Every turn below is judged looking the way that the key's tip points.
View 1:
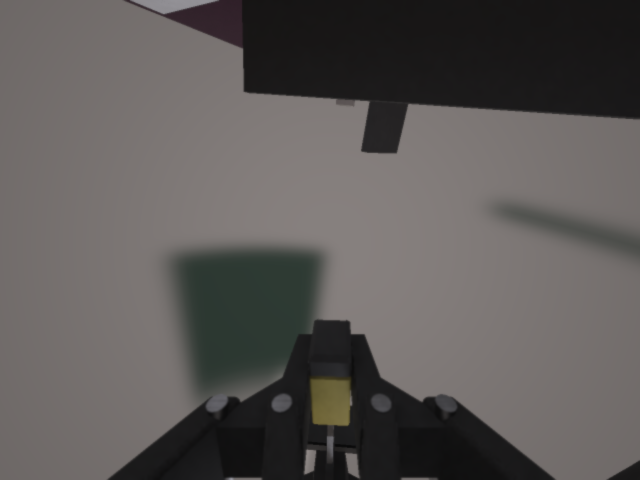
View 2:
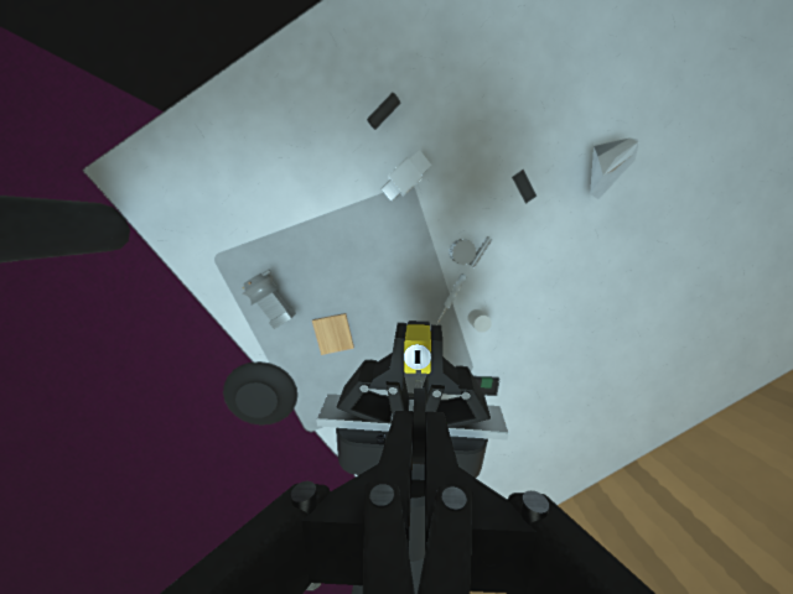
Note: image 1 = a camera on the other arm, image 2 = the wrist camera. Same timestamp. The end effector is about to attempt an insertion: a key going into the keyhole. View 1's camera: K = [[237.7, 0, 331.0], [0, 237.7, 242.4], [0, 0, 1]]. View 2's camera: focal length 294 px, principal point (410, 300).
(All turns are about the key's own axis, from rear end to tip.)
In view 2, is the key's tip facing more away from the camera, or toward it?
Away
